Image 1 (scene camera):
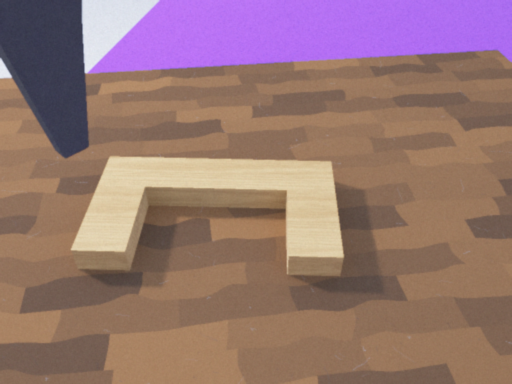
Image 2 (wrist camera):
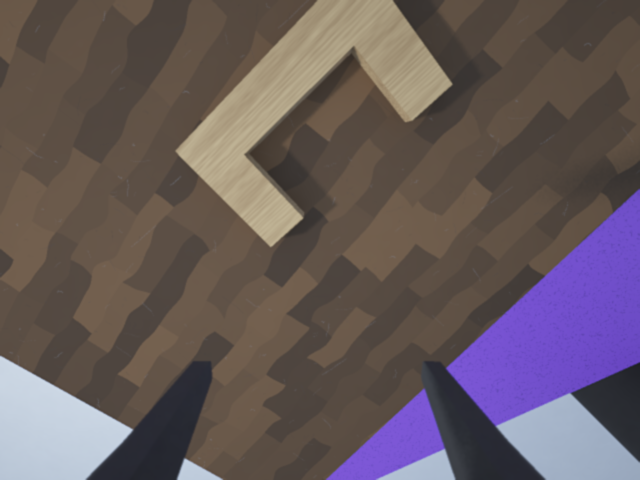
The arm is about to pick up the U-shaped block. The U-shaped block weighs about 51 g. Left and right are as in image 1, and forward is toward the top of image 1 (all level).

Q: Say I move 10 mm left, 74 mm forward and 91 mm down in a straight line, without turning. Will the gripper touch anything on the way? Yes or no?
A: No
